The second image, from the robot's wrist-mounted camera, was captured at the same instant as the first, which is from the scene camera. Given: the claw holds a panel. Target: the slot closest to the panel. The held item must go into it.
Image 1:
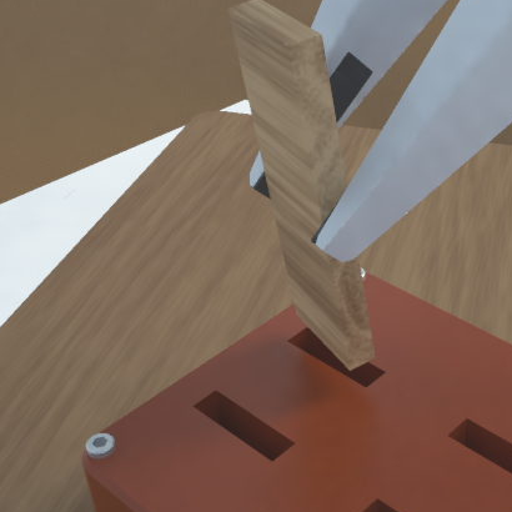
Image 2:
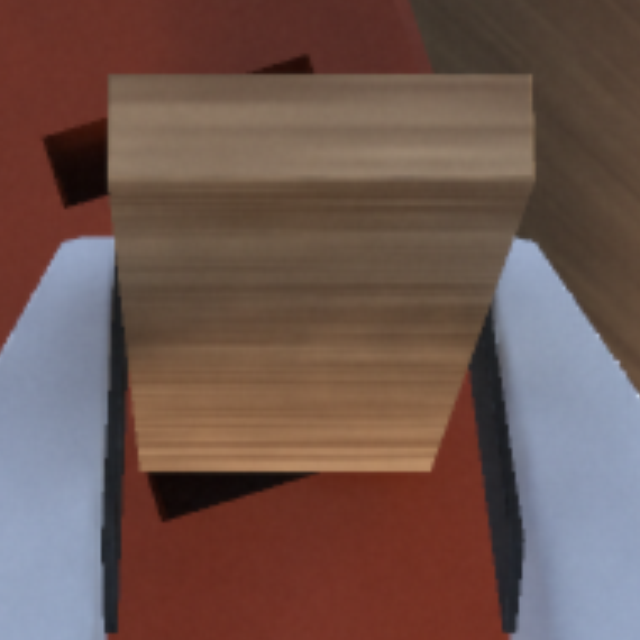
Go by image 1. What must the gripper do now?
Swing the panel's rear end 7 deg right, pivoting on its tip. Turn it 17 deg counterclockwise, as seen from its rear end. Then push it straight in.
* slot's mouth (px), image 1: (335, 356)
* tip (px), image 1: (334, 336)
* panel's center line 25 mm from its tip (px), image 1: (317, 249)
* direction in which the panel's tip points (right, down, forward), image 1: [0.15, 0.78, 0.61]
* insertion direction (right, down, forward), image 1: [0.03, 0.80, 0.60]
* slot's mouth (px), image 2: (285, 442)
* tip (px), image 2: (284, 433)
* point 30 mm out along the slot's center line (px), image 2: (283, 396)
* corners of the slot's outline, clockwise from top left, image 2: (138, 448), (409, 362), (433, 436), (161, 522)
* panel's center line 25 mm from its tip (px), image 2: (293, 357)
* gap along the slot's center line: 6.2 mm
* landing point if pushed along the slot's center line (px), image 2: (285, 442)
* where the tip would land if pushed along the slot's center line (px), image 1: (335, 356)
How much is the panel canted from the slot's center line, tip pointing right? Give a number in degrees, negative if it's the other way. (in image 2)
-2
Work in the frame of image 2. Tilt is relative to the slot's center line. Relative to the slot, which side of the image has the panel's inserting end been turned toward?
Left
